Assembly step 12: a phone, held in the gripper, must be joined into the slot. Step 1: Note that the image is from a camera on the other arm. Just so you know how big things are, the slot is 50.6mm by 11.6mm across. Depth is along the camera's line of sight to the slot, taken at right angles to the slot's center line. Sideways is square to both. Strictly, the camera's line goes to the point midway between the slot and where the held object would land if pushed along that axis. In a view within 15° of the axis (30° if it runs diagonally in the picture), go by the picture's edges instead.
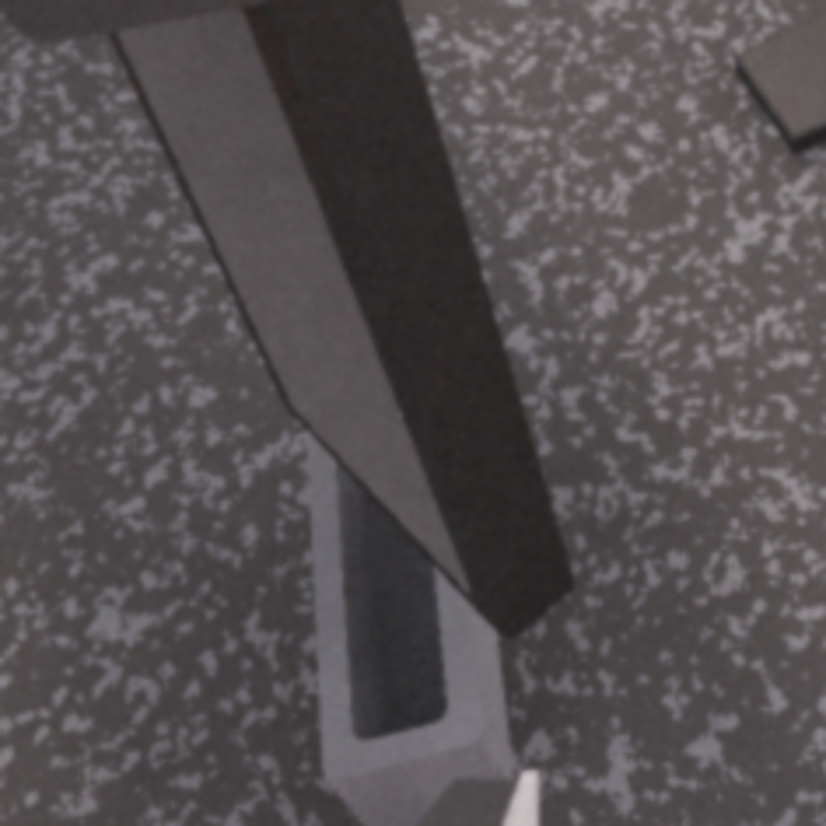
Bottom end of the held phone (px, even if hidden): (424, 492)
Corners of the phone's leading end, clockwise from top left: (293, 406), (348, 367), (569, 588), (511, 636)
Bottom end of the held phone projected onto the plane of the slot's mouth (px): (443, 533)
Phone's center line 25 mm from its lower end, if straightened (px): (374, 387)
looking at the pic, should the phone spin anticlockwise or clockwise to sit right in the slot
clockwise
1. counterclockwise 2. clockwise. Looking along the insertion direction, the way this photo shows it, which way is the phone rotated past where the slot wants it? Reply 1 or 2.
1
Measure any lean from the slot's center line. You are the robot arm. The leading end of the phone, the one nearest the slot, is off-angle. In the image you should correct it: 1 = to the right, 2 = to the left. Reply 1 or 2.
1
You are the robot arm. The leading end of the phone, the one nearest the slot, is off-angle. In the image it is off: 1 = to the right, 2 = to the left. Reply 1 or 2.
2
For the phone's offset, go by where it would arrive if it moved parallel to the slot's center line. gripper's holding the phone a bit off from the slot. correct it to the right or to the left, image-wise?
to the left
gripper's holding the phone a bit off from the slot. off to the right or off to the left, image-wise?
to the right
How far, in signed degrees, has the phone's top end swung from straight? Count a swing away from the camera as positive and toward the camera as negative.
+4°
